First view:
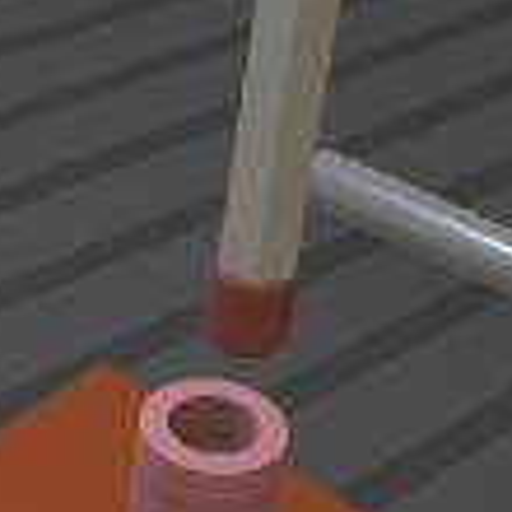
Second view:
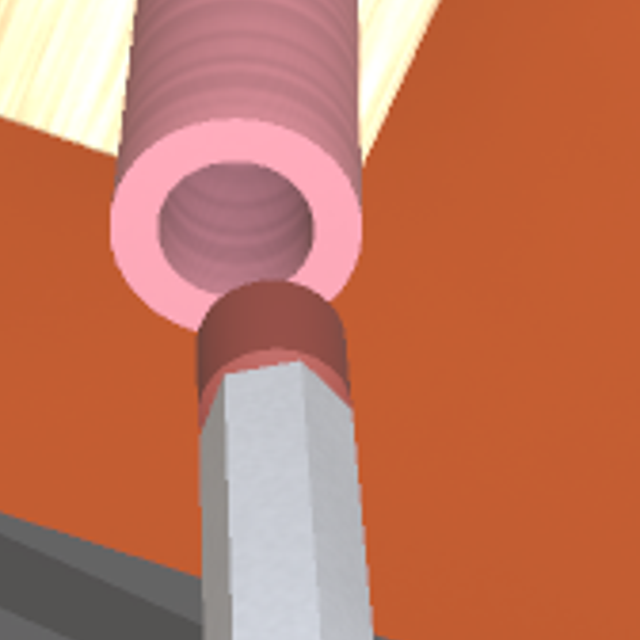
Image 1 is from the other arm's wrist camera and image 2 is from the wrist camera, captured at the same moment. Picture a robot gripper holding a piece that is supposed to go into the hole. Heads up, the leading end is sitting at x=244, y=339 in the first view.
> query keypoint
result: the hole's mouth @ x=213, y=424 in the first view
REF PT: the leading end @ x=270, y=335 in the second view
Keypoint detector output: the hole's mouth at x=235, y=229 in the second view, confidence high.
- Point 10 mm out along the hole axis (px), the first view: x=223, y=355
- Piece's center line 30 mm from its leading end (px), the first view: x=280, y=108
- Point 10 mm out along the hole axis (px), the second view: x=232, y=305
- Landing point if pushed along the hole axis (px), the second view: x=273, y=251
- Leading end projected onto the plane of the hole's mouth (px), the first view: x=233, y=415
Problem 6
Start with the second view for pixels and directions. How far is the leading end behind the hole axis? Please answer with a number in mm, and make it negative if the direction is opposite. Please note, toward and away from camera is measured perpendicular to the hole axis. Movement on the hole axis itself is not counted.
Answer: 1.6
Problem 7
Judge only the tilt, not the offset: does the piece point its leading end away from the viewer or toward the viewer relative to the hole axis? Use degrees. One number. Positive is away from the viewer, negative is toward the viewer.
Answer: 0
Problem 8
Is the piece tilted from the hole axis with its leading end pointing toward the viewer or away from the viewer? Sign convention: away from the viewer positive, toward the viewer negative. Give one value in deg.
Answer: 0
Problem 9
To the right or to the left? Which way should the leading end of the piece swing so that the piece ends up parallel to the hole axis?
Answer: Right
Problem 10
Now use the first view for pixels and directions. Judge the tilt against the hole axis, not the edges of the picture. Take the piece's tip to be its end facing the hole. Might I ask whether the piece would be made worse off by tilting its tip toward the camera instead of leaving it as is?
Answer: Yes
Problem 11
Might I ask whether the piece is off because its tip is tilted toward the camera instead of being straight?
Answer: Yes
